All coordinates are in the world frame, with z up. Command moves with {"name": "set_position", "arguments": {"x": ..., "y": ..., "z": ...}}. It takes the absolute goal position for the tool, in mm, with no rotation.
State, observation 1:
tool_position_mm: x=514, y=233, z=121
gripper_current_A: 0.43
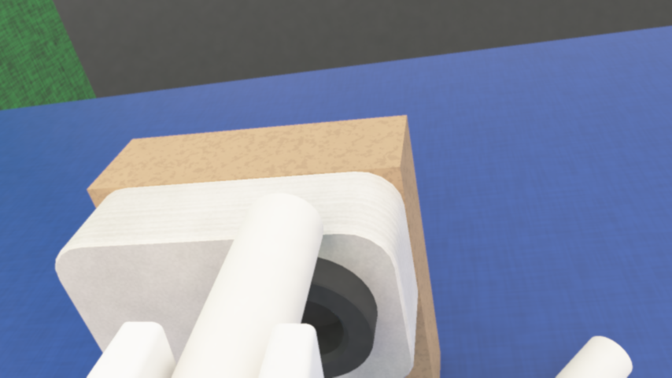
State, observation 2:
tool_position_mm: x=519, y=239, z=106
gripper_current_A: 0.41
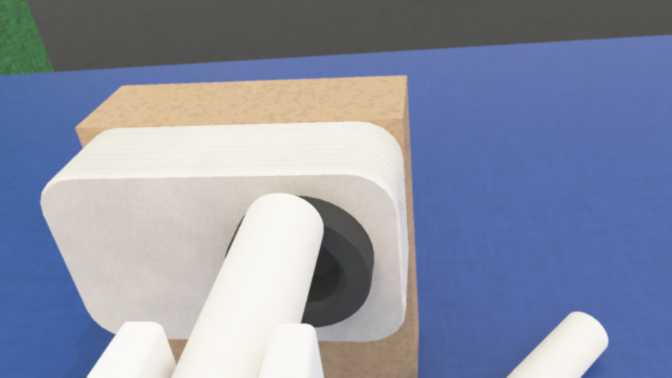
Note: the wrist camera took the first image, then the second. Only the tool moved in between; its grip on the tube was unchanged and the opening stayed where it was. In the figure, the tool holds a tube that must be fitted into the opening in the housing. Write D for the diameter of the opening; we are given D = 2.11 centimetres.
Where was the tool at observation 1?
x=514, y=233, z=121
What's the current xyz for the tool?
x=519, y=239, z=106
